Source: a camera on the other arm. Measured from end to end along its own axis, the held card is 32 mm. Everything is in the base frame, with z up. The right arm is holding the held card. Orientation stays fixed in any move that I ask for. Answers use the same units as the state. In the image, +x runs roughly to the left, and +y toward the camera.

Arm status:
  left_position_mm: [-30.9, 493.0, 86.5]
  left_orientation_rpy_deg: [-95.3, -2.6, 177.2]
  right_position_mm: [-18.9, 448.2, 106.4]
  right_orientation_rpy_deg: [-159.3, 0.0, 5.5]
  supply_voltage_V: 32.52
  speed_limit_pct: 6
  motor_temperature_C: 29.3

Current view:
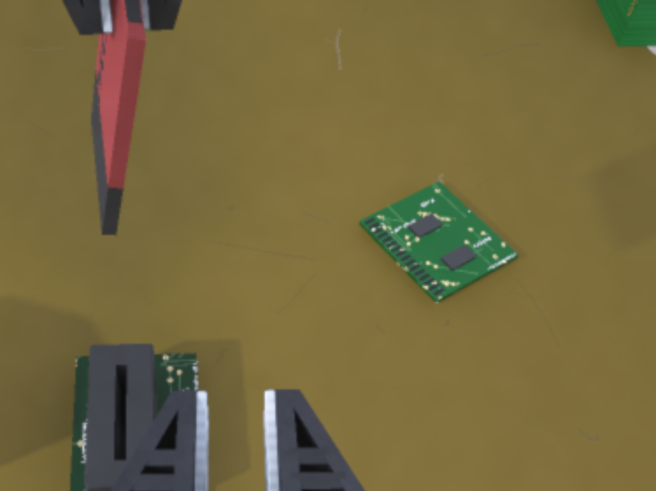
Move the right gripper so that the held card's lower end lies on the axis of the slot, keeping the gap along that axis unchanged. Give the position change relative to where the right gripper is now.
[3.1, 3.1, 0.0]

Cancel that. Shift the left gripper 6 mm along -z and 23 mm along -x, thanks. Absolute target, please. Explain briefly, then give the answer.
Now at [-30.9, 493.0, 86.5]
Move by [-23.0, 0.0, -6.0]
x: -30.9 - 23.0 = -53.9
y: 493.0 + 0.0 = 493.0
z: 86.5 - 6.0 = 80.5
Answer: [-53.9, 493.0, 80.5]
